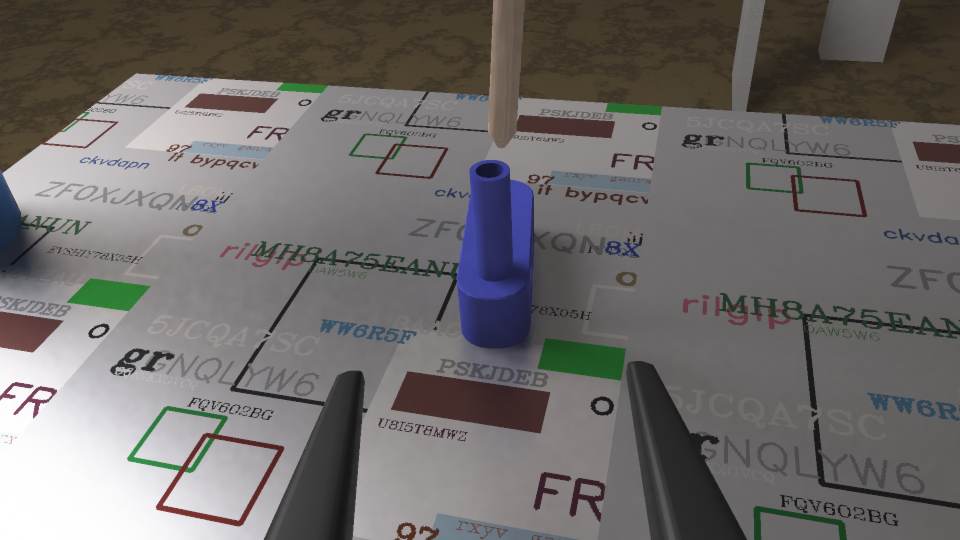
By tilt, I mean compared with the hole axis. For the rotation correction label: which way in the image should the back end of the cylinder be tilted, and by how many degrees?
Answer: Left, 5°
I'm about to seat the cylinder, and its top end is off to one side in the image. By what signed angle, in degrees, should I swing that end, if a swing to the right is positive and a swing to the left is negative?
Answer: -5°
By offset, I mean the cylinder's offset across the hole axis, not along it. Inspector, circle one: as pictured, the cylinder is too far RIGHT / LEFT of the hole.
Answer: Right
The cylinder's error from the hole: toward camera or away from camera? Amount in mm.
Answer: Toward camera, 1.0 mm.
